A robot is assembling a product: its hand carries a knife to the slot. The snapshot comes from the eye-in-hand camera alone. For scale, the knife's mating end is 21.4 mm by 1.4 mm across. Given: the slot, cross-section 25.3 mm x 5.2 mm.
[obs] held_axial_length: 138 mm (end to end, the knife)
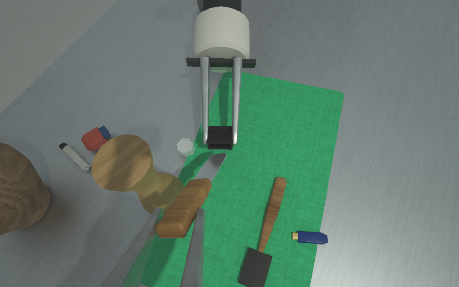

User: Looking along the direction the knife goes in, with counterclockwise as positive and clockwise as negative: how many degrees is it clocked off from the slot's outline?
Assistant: 14°
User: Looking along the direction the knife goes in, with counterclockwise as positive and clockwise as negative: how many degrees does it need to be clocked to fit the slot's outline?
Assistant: -14°
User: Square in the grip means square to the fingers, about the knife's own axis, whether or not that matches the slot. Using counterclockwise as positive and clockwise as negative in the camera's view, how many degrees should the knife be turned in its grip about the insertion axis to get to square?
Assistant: -14°
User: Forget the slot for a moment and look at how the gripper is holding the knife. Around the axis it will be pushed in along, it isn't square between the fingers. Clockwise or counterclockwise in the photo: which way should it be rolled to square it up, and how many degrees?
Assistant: clockwise, 14 degrees
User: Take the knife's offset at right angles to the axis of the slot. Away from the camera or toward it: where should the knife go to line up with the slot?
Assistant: Toward it
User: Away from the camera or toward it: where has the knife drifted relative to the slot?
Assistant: Away from it
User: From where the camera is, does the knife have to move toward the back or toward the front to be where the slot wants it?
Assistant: front
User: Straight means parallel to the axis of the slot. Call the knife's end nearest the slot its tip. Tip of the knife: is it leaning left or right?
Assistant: Right.
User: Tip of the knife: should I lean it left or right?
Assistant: Left.
